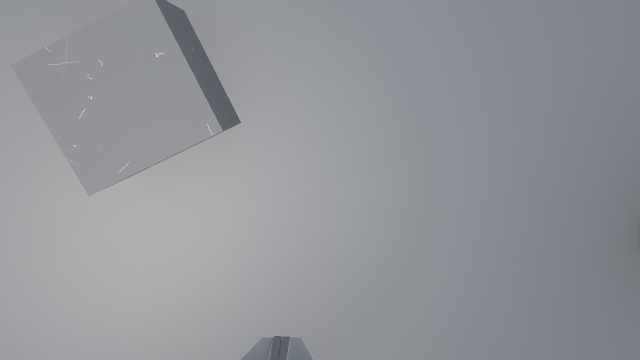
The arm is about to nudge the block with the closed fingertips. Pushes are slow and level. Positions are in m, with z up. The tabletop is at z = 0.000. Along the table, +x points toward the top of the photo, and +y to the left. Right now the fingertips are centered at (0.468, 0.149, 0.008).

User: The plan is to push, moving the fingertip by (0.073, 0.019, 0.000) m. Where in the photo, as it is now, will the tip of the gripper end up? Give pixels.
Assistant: (198, 73)

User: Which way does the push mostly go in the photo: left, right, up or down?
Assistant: up

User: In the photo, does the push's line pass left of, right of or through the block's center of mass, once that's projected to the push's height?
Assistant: Right of it

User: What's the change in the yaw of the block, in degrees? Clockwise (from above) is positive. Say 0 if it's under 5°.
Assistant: -42
